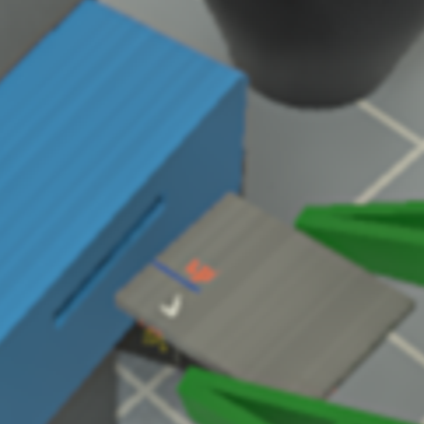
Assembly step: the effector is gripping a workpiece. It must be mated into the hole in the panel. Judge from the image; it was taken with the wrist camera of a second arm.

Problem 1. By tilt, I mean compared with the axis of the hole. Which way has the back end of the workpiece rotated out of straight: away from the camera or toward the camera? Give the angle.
Toward the camera, 10°
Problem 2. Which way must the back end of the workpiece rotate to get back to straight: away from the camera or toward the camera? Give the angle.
Away from the camera, 10°
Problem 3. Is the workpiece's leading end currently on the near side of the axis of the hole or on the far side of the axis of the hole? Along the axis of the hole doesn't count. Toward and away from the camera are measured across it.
far side
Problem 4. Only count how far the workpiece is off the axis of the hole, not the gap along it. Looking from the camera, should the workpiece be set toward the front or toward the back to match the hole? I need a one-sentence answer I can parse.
It should be set toward the front.
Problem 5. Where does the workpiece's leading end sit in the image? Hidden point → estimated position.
(173, 247)
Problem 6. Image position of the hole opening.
(112, 257)
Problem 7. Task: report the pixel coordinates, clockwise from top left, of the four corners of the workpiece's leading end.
(113, 295), (229, 191), (230, 201), (115, 305)
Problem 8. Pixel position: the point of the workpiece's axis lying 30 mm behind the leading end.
(346, 355)
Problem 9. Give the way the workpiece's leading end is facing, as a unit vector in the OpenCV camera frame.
[-0.71, -0.47, 0.53]
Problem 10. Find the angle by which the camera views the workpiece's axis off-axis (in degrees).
61 deg
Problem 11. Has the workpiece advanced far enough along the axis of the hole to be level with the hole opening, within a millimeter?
no
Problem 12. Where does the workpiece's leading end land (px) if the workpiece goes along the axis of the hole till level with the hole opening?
(139, 227)
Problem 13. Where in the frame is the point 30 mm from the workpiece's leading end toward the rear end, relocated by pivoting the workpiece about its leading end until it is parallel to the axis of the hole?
(360, 353)
